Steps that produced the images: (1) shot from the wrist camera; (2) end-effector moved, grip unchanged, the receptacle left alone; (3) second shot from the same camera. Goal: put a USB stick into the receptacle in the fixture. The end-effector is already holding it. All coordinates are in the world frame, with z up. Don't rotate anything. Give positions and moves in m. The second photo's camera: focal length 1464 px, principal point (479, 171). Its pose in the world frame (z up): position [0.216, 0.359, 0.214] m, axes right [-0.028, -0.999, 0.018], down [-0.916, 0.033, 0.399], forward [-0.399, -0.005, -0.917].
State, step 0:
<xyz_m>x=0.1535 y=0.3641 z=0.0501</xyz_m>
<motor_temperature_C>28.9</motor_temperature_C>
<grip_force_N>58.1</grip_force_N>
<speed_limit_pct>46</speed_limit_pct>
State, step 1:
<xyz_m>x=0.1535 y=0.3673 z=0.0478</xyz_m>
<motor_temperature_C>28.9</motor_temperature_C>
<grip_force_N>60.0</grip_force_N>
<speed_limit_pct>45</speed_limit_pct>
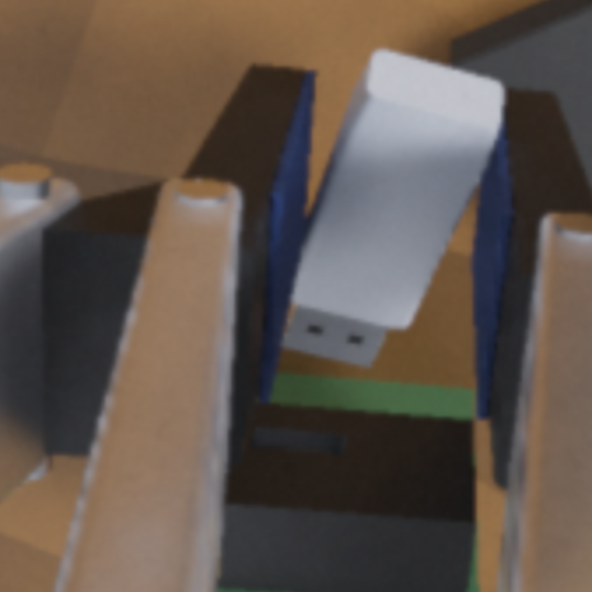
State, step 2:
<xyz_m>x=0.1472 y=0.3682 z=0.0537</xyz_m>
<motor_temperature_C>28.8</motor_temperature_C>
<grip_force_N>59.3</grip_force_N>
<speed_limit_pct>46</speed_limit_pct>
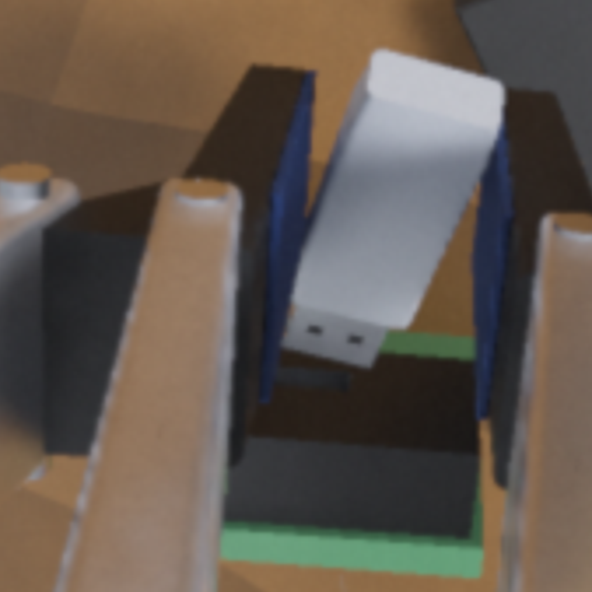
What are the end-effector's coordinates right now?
x=0.1472 y=0.3682 z=0.0537
